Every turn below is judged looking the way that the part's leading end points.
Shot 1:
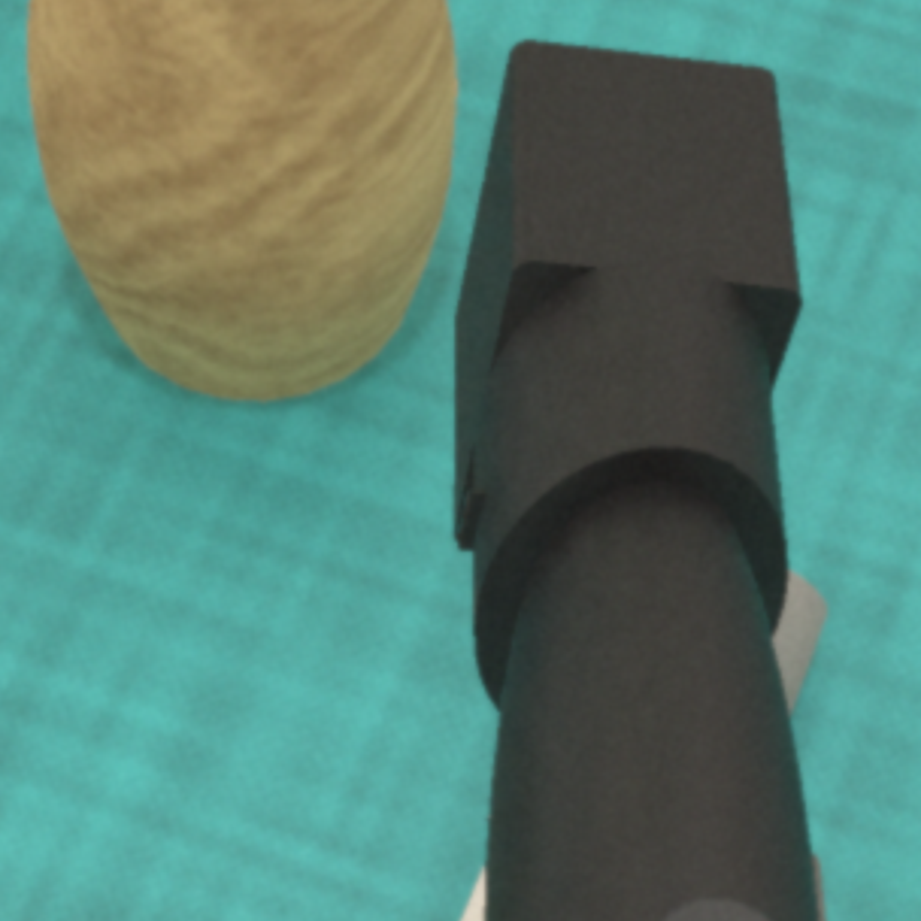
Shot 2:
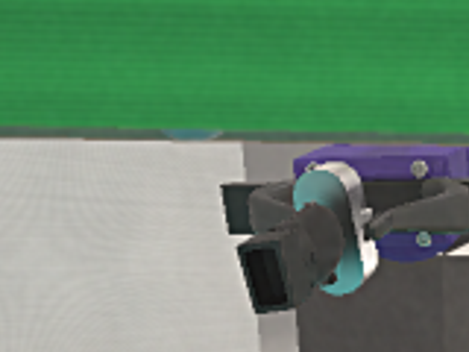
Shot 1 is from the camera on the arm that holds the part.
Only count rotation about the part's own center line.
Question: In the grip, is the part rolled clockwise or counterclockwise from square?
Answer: Clockwise
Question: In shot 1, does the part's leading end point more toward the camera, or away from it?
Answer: Away
